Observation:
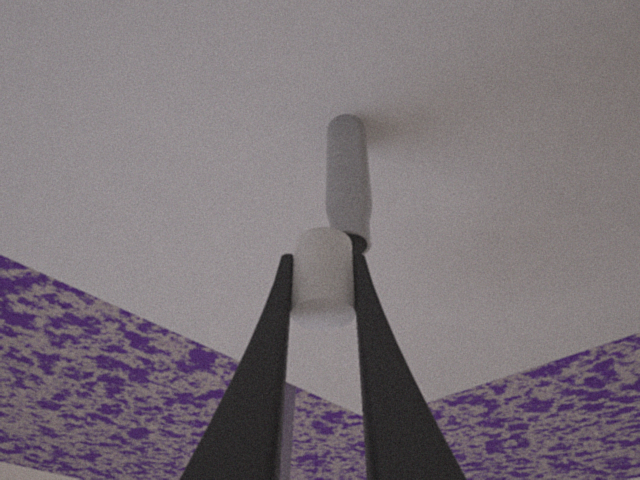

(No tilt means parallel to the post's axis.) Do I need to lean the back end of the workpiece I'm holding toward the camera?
Yes.
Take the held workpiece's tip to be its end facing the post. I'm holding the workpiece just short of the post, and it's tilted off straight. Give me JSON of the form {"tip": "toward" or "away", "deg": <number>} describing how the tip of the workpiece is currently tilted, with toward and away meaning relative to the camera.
{"tip": "toward", "deg": 4}
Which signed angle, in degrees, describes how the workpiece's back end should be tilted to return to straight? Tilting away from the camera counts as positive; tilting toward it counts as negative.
-4°
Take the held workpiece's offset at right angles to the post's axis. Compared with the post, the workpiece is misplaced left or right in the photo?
Left
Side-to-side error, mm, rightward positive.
-10.2 mm
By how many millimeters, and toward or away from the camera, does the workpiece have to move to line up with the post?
2.6 mm away from the camera.
